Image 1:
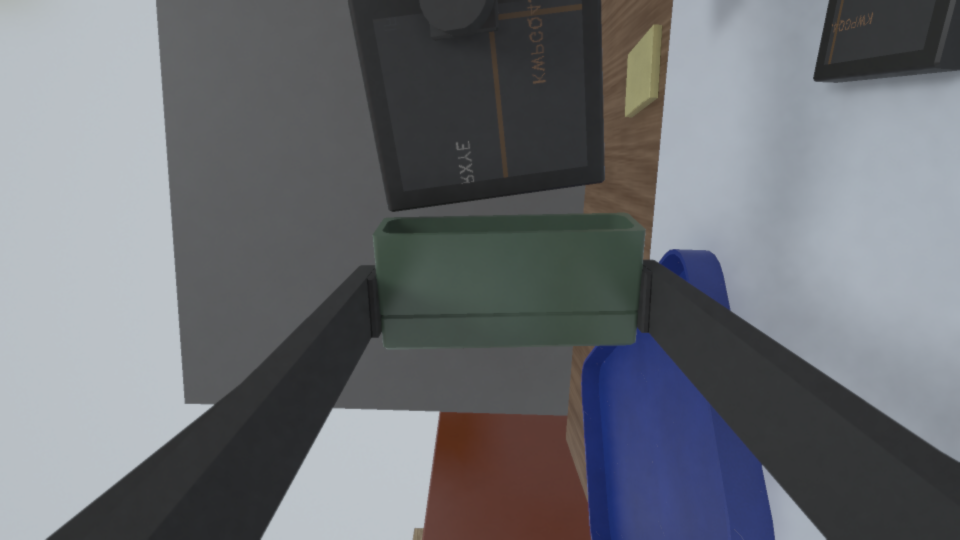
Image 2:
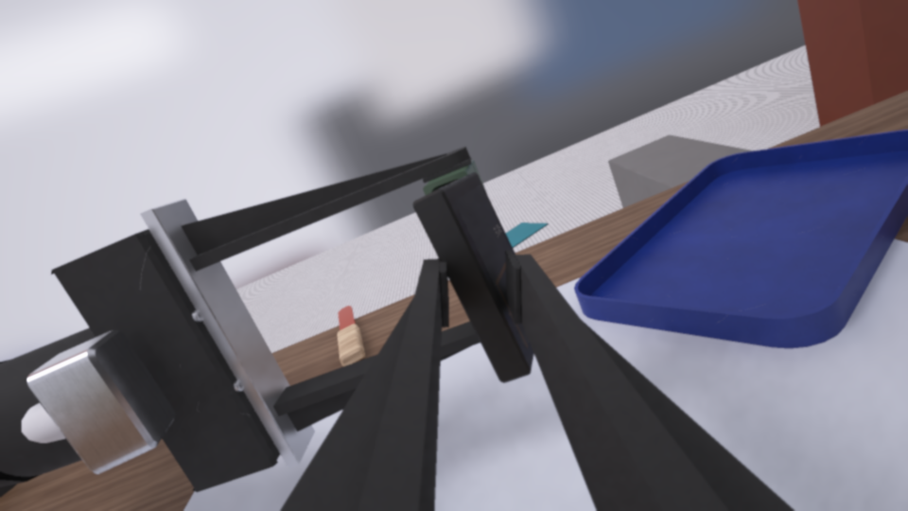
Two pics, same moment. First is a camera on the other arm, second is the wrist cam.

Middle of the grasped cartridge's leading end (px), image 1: (495, 193)
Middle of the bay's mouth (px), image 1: (507, 223)
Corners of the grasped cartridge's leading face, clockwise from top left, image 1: (393, 203), (593, 175), (602, 182), (391, 212)
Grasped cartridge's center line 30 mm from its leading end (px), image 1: (482, 69)
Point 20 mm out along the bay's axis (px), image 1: (507, 139)
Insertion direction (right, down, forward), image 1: [0.02, 0.94, 0.34]
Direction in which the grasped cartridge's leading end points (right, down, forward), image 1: [0.12, 0.91, 0.40]
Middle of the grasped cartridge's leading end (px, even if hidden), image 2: (498, 247)
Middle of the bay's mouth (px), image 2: (476, 257)
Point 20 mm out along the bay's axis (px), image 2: (470, 277)
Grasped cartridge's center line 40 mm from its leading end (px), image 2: (477, 281)
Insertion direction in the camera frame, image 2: [0.13, -0.32, 0.94]
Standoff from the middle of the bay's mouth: 0.54 cm
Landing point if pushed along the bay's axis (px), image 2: (499, 243)
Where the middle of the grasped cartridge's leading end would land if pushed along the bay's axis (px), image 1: (496, 213)
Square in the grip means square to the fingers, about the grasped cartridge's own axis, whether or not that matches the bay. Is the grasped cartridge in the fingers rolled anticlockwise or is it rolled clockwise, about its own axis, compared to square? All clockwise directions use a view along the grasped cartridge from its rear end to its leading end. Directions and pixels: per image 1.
Anticlockwise
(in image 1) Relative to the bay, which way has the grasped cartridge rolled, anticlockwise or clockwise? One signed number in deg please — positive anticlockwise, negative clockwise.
5.0
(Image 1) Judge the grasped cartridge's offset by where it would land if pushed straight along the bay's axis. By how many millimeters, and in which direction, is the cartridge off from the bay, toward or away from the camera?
9.9 mm away from the camera
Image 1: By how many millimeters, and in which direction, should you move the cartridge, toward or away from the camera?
9.9 mm toward the camera
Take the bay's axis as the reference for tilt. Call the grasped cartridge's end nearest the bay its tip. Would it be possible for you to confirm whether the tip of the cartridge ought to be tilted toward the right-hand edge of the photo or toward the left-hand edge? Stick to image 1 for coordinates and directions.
It ought to be tilted toward the left-hand edge.
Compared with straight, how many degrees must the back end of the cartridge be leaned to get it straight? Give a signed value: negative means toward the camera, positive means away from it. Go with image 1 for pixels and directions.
+4.0°
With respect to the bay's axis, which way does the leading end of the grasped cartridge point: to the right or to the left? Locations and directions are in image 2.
Right
